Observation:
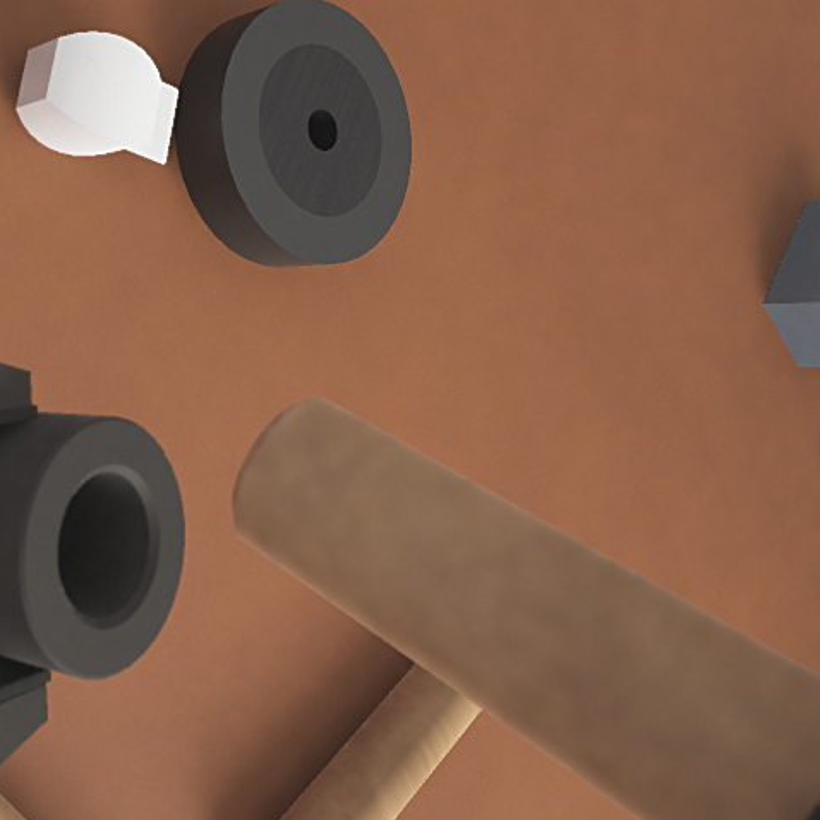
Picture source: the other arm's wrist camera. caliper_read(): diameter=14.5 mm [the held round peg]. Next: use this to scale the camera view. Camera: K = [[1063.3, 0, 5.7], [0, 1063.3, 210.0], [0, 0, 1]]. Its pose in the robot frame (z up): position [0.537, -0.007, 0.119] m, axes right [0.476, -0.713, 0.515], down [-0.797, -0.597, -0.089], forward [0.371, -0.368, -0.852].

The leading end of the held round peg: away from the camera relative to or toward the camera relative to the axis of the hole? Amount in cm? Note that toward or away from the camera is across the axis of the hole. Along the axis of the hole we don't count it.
toward, 0.4 cm

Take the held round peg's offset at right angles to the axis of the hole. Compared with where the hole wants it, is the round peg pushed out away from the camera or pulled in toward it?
Pulled in
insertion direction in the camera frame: [-0.70, 0.09, 0.71]
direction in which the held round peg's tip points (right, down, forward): [-0.66, -0.36, 0.66]

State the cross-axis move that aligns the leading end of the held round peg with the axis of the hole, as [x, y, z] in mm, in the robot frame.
[-7.3, -7.3, -0.3]
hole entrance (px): (111, 545)

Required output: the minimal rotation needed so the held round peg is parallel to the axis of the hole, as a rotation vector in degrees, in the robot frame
[-16, 20, 6]
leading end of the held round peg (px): (275, 463)

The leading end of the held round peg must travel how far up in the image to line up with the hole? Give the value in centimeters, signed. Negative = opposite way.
-1.0

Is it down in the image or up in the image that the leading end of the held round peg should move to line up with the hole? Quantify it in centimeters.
down, 1.0 cm

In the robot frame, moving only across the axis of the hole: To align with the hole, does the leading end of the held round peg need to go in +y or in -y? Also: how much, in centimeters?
-y, 0.7 cm

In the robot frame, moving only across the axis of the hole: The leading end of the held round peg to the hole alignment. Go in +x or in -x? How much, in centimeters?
-x, 0.7 cm
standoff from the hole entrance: 2.1 cm
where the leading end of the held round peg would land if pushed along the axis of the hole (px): (96, 447)
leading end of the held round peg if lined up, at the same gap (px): (291, 577)

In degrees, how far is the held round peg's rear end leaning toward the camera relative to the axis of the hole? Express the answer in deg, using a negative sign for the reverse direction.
-8

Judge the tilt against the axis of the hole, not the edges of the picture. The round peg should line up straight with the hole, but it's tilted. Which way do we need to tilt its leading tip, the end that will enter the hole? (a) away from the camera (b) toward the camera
a

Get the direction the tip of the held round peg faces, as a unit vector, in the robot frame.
[0.22, 0.44, -0.87]
